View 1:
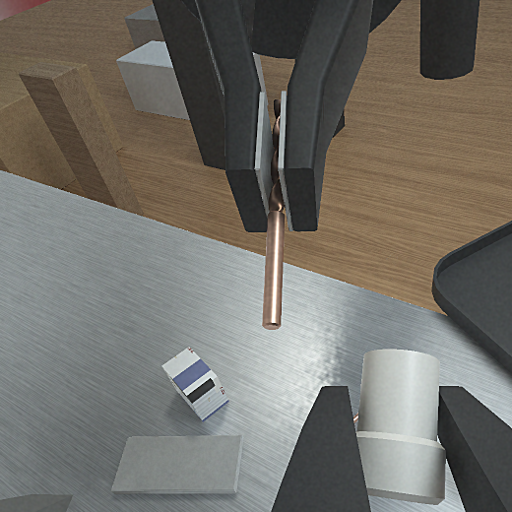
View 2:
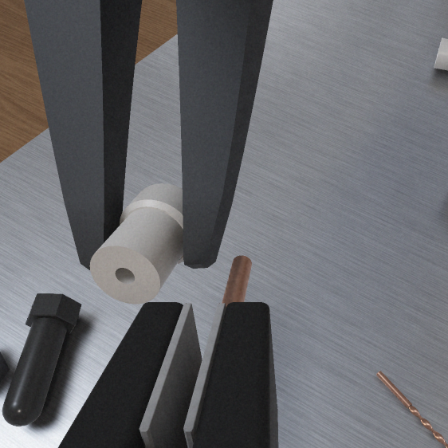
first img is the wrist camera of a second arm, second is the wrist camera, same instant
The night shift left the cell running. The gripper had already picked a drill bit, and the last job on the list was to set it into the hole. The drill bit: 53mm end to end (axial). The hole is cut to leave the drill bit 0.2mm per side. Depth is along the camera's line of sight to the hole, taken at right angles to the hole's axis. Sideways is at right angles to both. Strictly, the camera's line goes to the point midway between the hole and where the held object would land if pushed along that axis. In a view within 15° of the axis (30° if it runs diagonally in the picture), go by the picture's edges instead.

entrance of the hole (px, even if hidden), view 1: [401, 359]
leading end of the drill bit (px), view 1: [271, 327]
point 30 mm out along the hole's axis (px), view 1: [410, 221]
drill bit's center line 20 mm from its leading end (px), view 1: [275, 231]
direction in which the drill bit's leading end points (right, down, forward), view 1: [-0.01, 0.93, -0.37]
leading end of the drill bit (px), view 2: [242, 262]
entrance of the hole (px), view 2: [125, 276]
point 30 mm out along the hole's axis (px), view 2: [29, 401]
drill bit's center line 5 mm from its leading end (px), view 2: [238, 279]
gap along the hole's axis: 1.4 mm
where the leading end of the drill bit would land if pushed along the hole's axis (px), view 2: [244, 257]
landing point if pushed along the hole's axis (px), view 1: [270, 334]

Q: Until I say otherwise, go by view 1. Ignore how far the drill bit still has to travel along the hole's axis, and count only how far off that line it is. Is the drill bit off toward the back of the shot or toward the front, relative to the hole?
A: Toward the front

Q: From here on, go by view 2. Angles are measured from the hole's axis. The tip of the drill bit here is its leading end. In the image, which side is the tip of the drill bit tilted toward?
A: Left

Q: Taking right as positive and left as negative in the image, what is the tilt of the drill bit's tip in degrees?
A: -6°

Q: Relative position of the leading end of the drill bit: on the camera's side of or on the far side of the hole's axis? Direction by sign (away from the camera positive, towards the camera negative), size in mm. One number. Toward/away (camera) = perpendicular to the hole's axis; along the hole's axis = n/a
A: -18.5
